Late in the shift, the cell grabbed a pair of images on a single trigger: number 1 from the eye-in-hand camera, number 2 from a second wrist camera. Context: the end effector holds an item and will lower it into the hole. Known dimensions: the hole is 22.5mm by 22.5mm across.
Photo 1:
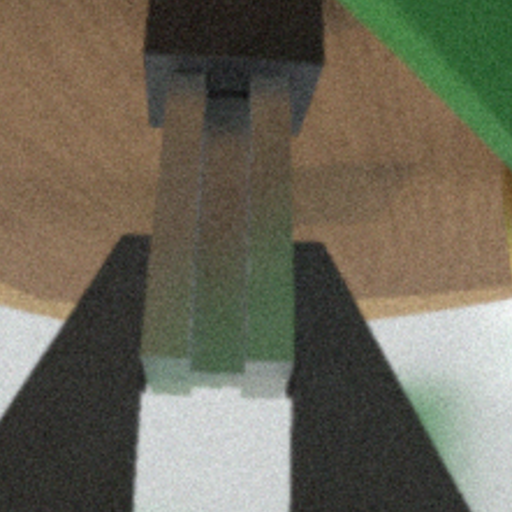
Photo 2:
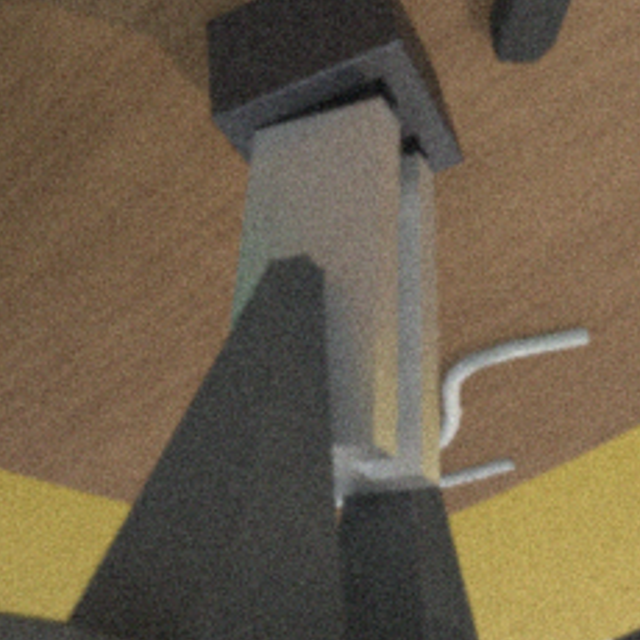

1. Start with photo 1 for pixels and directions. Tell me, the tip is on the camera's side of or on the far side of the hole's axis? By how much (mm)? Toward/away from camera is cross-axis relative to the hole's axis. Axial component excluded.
0.1 mm to the camera's side
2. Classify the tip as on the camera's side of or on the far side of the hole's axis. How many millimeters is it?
0.1 mm to the camera's side
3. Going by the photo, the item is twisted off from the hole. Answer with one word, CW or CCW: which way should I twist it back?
CW
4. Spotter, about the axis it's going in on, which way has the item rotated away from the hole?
Counterclockwise
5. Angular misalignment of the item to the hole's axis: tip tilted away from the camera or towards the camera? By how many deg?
12° away
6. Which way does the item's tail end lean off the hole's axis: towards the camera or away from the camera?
Towards
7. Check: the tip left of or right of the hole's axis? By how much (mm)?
0.0 mm
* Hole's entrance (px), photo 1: [228, 100]
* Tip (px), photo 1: [228, 111]
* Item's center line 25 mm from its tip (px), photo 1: [223, 224]
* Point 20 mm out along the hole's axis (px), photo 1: [224, 196]
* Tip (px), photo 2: [346, 154]
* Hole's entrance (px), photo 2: [344, 143]
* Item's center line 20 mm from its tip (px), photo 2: [341, 260]
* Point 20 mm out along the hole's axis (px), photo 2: [364, 239]
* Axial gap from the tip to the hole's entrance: 2.4 mm
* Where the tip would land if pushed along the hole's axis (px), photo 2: [344, 143]
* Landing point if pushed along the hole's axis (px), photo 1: [228, 100]
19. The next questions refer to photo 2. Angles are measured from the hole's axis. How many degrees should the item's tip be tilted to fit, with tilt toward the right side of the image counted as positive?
-11°
